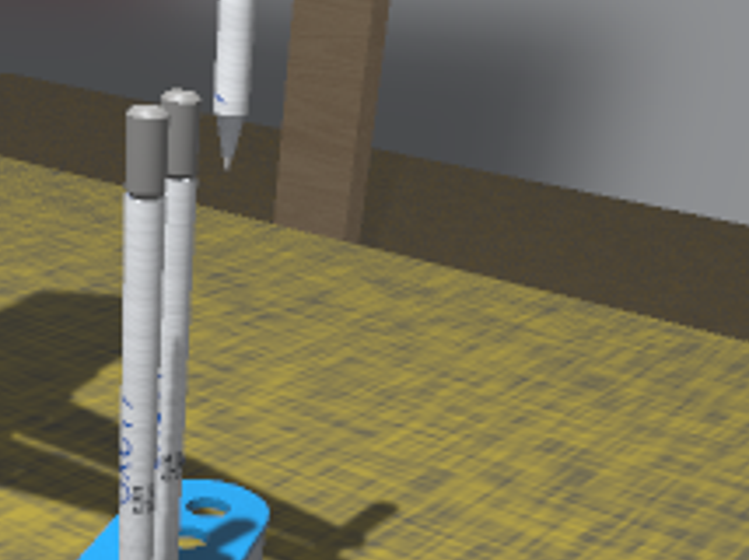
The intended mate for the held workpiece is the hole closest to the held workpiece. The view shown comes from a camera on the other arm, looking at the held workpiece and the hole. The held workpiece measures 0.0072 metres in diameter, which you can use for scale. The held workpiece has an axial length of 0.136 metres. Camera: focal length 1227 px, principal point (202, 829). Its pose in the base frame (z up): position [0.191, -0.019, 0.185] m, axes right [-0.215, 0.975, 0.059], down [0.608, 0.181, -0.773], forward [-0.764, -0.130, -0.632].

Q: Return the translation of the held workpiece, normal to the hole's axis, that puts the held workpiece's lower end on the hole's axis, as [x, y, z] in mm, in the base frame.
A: [5.7, 1.8, 0.0]

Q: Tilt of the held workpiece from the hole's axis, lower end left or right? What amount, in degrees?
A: 0.0 deg

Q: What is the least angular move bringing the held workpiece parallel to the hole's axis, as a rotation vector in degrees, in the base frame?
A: [0, 0, 0]

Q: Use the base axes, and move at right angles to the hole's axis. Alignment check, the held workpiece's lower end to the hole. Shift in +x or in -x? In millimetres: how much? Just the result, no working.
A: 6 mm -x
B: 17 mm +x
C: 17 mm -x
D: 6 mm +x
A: D

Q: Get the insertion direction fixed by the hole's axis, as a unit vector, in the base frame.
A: [0.00, 0.00, -1.00]

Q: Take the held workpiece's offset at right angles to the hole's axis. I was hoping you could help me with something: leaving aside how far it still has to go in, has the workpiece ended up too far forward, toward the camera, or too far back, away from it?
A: back

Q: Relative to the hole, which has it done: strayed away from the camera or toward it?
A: away
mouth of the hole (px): (208, 507)
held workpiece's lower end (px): (226, 170)
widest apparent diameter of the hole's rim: 45 px
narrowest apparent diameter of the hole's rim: 19 px
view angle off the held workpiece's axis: 79.4 deg
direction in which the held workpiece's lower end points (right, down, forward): [-0.06, 0.78, 0.63]
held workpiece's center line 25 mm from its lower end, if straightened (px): (235, 32)
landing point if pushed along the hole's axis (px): (205, 496)
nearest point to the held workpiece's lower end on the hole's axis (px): (230, 176)
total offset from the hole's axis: 6 mm
